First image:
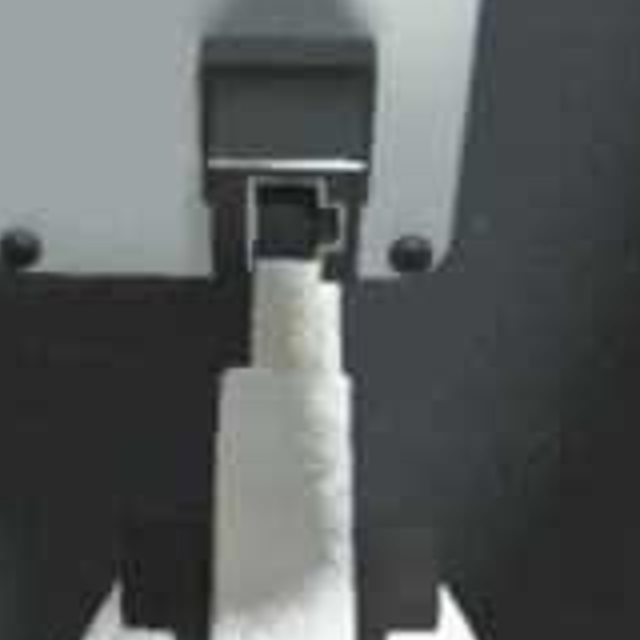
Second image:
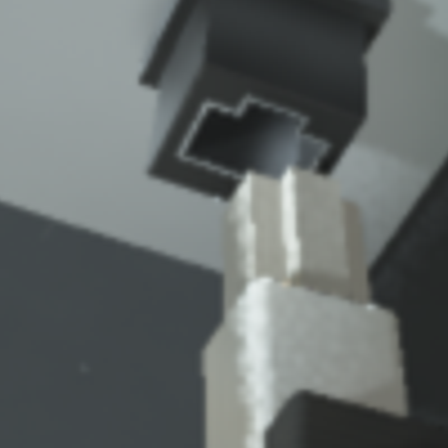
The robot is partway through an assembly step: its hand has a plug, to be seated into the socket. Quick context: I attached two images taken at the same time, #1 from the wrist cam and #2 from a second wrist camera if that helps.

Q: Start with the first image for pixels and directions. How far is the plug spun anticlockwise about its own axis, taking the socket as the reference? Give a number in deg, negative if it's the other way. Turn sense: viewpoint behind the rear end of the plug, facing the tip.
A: -2
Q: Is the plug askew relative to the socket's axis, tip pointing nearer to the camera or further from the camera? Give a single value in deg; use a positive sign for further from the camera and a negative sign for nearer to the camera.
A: -5
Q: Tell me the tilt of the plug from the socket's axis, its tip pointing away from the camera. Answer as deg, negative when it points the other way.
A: -5
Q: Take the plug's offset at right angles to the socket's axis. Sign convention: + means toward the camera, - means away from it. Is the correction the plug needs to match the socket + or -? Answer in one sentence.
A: The correction is +.
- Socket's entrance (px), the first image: (285, 225)
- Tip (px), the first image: (285, 295)
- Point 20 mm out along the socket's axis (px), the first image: (283, 361)
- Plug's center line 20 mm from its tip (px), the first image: (282, 451)
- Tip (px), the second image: (290, 208)
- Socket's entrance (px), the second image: (252, 149)
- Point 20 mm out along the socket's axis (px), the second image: (241, 301)
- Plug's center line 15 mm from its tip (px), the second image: (298, 330)
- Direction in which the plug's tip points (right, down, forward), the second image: [-0.09, -0.70, 0.71]
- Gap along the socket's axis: 6.4 mm
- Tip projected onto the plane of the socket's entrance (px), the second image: (292, 162)
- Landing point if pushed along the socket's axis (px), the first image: (285, 254)
